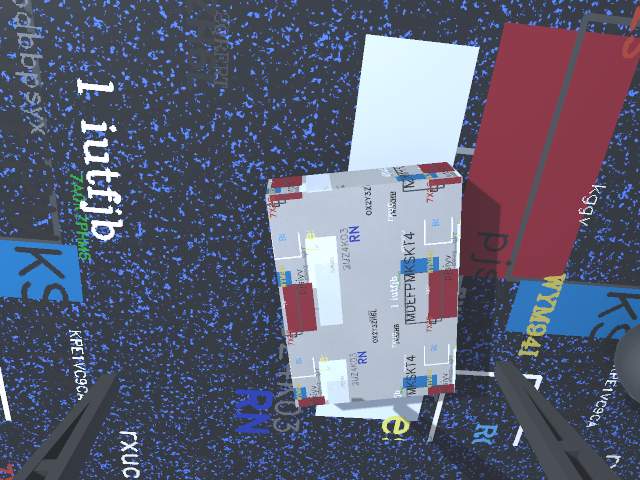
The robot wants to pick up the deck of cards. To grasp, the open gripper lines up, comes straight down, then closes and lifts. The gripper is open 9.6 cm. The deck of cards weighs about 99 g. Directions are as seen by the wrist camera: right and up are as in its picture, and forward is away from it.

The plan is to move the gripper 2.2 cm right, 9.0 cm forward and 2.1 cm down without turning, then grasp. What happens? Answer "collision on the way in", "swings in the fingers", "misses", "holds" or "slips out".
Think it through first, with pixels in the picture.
Open fingertips: (254, 368) and (471, 361)
Their height above the table: 0.6 cm
Way in: clear.
The fingers overlap it by 1.3 cm from their tips.
Width at the pads: 6.7 cm
Once gripped, the pads press on it head-on.
Weight: about 99 g
Center of mass: (367, 291), 4.0 cm horizontally from the middle of where it's gripped
The pads can hold that.
Answer: holds
